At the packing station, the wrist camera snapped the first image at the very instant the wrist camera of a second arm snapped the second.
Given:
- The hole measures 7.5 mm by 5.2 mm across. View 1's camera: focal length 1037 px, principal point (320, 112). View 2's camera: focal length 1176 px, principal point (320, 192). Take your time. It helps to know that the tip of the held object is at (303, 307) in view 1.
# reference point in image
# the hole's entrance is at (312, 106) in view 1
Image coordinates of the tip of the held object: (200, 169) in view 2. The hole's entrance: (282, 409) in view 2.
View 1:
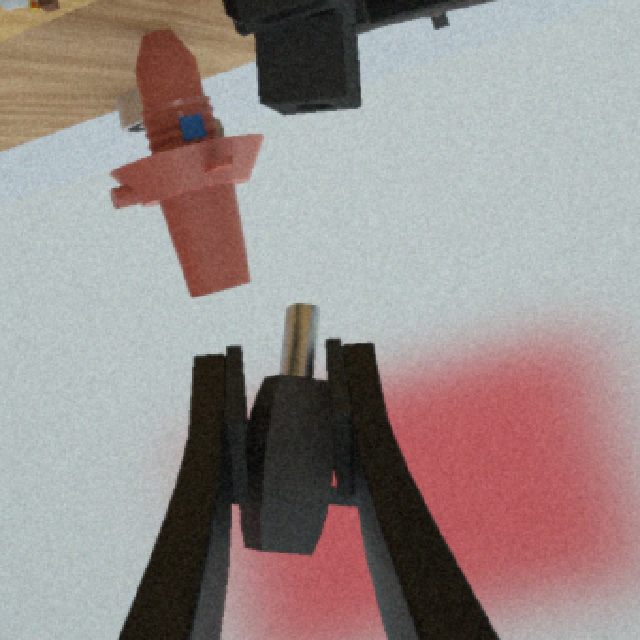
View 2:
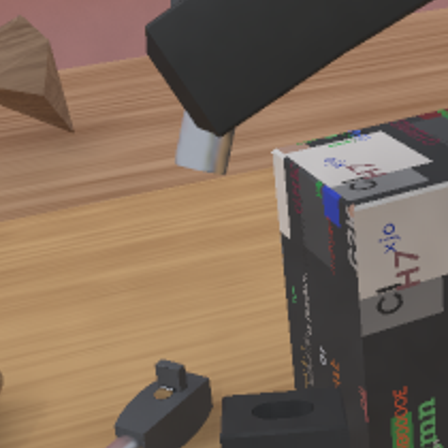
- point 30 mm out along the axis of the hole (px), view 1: (327, 319)
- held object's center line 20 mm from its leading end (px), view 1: (288, 448)
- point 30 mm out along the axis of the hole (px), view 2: (265, 160)
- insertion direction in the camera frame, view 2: [0.06, 0.98, 0.21]
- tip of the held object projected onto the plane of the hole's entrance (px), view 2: (219, 399)
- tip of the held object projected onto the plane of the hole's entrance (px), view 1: (290, 115)
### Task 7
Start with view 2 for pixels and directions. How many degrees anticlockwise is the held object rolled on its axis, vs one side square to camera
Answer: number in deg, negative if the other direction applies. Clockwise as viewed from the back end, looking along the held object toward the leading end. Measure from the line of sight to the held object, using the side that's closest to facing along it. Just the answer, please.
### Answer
-32.9
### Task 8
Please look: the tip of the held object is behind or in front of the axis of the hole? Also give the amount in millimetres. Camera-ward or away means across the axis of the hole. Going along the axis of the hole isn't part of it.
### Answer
5.1 mm behind
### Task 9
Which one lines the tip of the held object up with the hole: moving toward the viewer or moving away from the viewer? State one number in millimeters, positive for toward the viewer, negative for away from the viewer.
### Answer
5.1
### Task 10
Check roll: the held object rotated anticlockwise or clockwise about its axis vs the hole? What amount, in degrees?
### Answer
31.7° clockwise
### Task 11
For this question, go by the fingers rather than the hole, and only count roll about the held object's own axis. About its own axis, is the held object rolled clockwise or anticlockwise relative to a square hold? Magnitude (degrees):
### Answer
20.3° clockwise
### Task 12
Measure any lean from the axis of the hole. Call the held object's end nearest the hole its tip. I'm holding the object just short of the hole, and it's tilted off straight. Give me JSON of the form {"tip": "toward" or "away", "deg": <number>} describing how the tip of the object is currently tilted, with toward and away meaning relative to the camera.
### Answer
{"tip": "toward", "deg": 6.8}
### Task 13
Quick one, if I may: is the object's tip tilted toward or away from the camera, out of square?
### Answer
Toward
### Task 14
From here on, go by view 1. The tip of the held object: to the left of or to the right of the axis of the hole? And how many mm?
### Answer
3.4 mm left
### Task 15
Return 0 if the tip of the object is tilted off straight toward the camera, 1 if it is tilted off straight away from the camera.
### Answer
1
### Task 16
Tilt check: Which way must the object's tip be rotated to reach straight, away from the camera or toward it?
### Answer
The tip must be rotated 14.1° toward the camera.
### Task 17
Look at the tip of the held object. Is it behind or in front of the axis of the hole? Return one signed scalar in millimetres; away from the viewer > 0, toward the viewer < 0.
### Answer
8.4
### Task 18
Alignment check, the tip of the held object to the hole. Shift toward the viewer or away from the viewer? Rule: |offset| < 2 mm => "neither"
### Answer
toward
